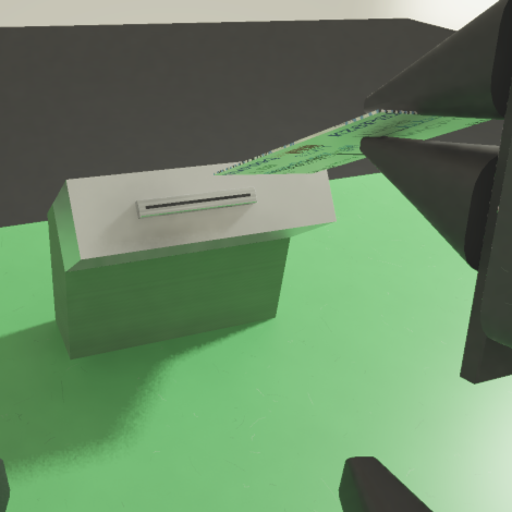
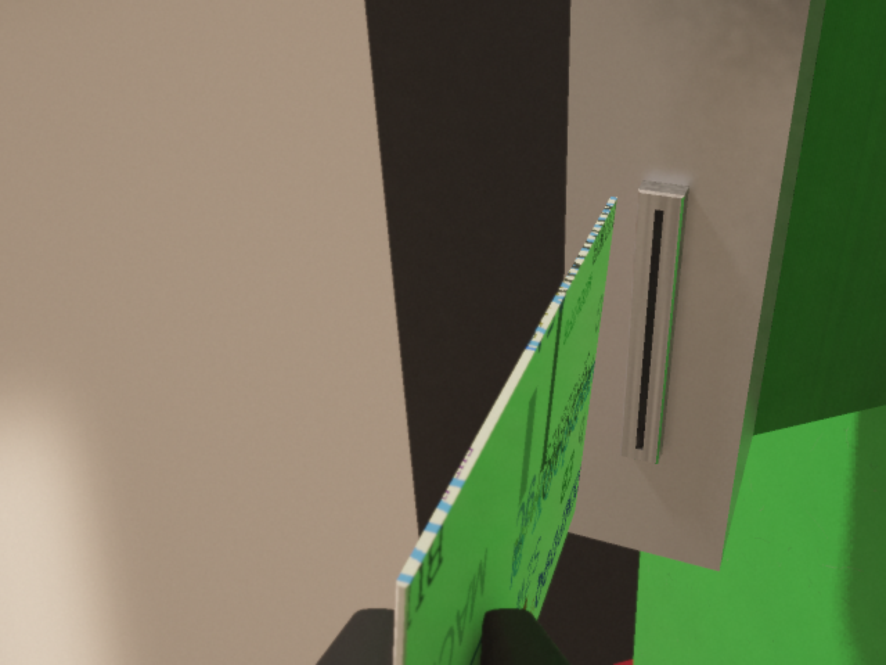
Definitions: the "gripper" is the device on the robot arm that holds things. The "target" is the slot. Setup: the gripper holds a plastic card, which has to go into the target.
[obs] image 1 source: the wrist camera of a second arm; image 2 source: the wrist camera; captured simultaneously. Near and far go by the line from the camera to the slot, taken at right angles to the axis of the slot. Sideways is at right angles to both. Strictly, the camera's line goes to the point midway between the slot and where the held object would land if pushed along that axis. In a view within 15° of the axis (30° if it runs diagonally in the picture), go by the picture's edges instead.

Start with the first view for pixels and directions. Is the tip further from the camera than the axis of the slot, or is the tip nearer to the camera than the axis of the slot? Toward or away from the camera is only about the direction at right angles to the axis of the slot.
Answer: Further

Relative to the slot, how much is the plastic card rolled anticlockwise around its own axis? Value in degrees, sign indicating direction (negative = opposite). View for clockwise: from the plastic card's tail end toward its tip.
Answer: -3

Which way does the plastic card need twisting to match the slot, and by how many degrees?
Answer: Counterclockwise, 3°

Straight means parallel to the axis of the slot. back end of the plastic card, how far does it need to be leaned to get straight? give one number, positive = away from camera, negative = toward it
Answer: -7°

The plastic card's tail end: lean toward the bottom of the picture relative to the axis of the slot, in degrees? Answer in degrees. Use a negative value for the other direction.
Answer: 8

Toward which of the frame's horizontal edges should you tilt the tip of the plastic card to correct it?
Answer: Toward the bottom edge
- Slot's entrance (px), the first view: [199, 201]
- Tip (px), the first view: [265, 173]
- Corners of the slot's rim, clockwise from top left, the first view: [146, 205], [248, 193], [249, 196], [147, 209]
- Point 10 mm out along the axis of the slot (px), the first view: [207, 195]
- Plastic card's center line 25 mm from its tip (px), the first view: [304, 160]
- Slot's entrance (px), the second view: [648, 339]
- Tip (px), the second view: [591, 365]
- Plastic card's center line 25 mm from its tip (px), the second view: [556, 450]
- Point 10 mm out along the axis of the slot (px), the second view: [635, 370]
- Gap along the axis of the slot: 34 mm
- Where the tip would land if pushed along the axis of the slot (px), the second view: [644, 256]
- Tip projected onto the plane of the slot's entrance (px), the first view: [232, 192]

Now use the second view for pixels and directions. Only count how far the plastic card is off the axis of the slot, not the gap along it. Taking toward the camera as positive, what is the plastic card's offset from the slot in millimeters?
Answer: 17 mm

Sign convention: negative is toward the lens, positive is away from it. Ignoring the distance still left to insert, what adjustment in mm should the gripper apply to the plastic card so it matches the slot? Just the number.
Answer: 17
